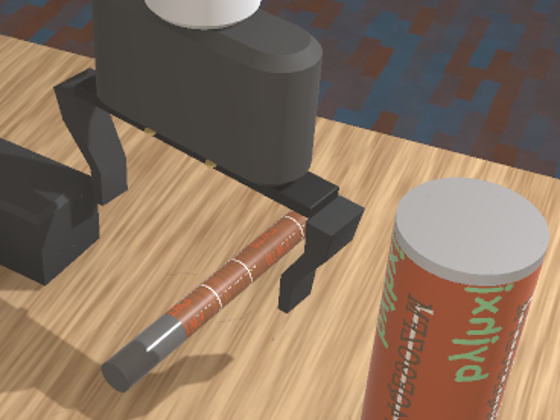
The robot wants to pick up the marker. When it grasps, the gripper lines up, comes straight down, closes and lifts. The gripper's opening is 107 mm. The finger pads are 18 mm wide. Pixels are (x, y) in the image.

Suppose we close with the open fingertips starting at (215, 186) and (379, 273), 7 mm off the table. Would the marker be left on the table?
No.
